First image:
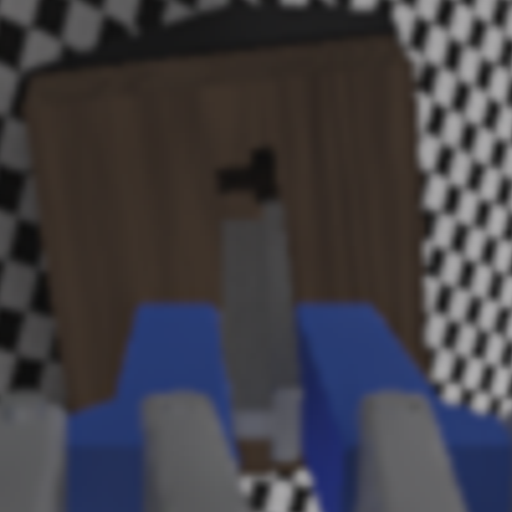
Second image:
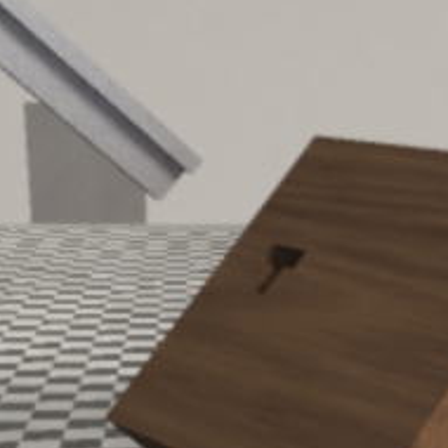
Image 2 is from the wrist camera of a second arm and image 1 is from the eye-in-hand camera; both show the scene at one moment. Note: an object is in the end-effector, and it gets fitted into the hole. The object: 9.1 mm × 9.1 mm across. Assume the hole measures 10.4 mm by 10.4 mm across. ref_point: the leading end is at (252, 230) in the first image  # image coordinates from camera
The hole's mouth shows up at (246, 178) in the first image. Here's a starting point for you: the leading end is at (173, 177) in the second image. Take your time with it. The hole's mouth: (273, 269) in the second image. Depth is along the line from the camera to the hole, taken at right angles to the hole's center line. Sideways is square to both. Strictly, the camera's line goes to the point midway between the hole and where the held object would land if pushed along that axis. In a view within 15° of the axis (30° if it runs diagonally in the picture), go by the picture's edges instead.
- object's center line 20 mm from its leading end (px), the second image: (81, 97)
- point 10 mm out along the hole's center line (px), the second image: (236, 233)
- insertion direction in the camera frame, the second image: [0.52, 0.55, 0.66]
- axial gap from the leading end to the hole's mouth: 26 mm
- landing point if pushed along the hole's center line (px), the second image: (271, 275)
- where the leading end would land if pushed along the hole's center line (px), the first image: (241, 182)
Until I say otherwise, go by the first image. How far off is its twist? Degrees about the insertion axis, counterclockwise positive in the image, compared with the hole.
-6
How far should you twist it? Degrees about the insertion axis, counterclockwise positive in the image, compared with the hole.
+6
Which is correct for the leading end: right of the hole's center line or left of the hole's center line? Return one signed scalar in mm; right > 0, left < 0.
-1
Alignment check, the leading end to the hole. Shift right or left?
right
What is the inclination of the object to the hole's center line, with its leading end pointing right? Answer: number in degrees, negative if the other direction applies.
+3
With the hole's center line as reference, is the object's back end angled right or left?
left
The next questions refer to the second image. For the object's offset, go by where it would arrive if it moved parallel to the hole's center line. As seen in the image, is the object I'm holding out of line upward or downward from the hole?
downward
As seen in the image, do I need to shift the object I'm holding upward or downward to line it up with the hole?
upward
